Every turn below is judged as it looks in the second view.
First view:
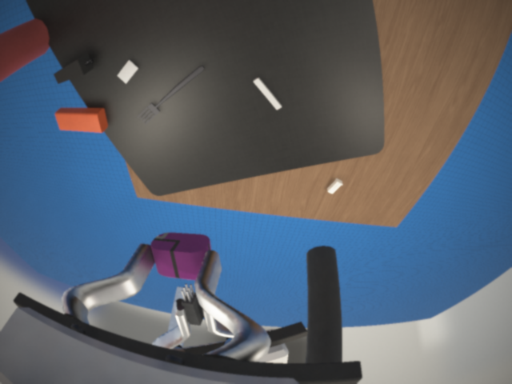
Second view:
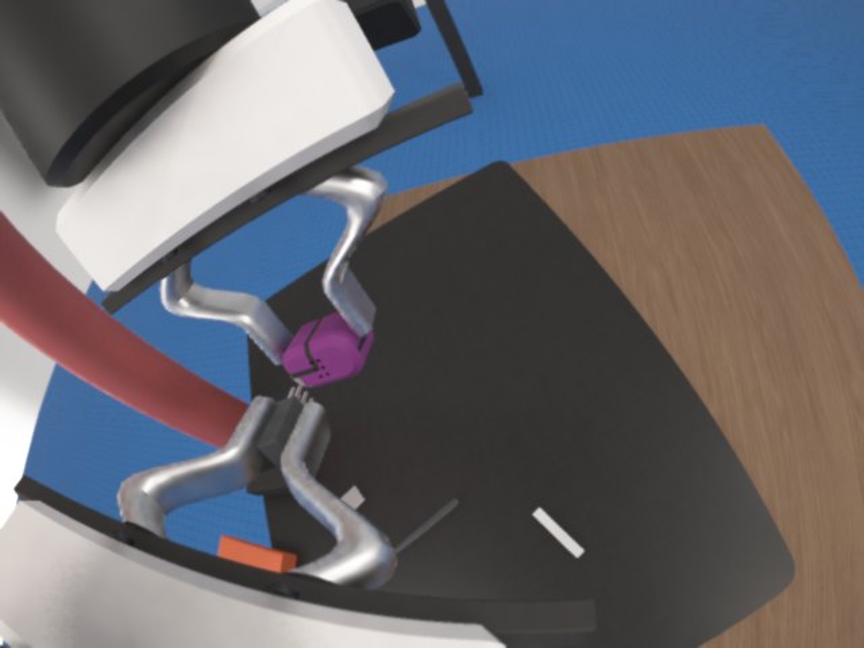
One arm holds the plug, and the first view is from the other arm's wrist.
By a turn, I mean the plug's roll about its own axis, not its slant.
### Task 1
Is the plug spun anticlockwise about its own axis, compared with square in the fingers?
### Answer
Yes
